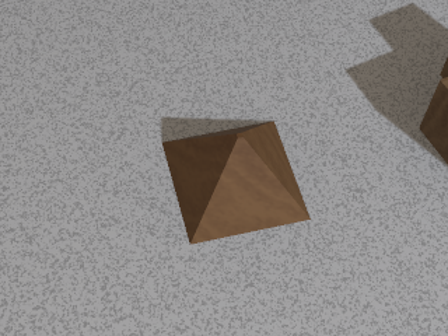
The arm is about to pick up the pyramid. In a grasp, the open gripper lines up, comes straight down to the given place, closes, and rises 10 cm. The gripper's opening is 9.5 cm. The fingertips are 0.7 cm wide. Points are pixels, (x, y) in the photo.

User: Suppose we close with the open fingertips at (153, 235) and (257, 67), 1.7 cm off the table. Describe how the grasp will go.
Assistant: It slips out as the fingers close.
